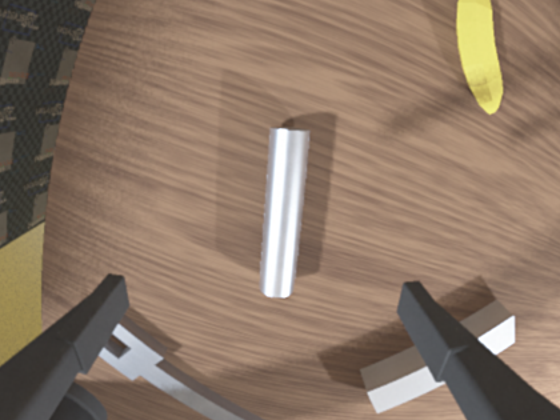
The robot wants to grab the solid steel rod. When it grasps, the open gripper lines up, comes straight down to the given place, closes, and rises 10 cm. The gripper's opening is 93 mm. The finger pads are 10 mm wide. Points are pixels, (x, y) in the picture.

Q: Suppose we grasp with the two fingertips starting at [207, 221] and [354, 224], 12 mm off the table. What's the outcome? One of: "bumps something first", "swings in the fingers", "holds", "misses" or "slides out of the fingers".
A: holds
